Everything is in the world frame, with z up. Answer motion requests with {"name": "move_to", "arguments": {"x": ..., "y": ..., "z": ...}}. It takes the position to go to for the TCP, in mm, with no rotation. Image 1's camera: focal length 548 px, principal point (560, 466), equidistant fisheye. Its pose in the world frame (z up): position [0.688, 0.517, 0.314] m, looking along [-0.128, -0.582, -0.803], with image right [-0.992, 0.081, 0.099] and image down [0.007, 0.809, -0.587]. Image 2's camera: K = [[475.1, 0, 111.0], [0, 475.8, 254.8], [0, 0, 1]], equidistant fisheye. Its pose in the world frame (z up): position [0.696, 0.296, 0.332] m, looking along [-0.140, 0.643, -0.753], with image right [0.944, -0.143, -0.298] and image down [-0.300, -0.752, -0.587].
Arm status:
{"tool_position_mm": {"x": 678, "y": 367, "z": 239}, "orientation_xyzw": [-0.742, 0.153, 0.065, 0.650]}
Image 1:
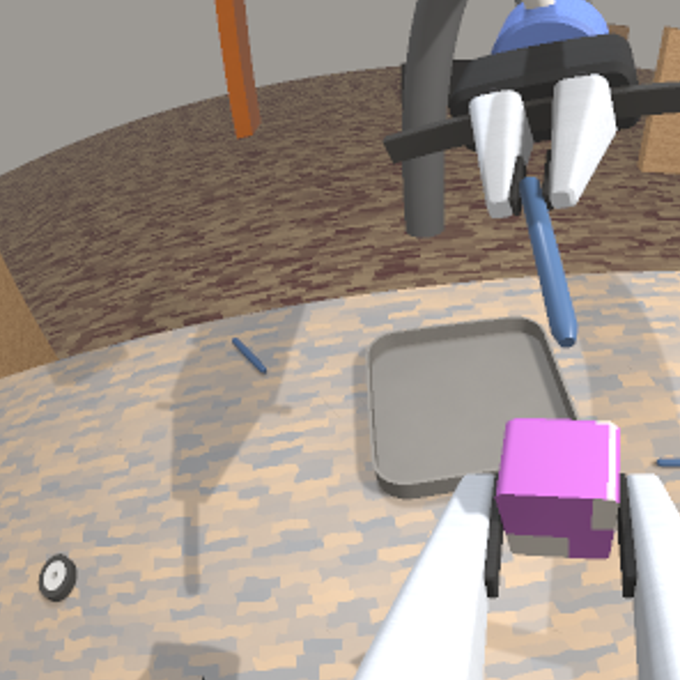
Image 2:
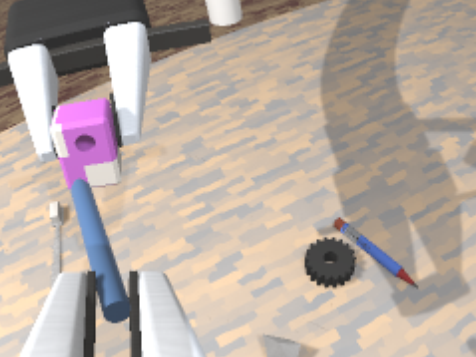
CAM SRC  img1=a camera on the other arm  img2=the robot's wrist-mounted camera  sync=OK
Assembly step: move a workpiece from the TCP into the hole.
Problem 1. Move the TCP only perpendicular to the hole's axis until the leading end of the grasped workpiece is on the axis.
{"name": "move_to", "arguments": {"x": 678, "y": 367, "z": 239}}
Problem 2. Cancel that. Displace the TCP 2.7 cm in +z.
{"name": "move_to", "arguments": {"x": 678, "y": 367, "z": 266}}
